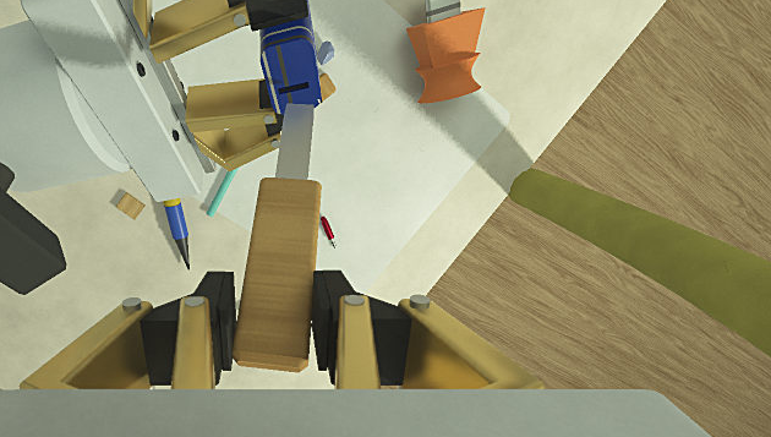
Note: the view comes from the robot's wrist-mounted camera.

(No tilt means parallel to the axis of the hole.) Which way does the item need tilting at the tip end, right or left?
Left

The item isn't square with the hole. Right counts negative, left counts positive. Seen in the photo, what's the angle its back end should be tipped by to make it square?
-8°

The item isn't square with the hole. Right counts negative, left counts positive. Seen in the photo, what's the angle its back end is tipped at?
8°

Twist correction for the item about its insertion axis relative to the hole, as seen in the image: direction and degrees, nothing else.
counterclockwise 12°

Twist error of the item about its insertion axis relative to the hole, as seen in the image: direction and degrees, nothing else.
clockwise 12°

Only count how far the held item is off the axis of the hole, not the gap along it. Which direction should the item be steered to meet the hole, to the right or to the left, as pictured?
It should be steered to the left.

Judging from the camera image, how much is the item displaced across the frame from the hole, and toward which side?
2 mm toward the right

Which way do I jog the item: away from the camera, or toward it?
toward

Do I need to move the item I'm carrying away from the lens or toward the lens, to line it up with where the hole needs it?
I need to move it toward the lens.
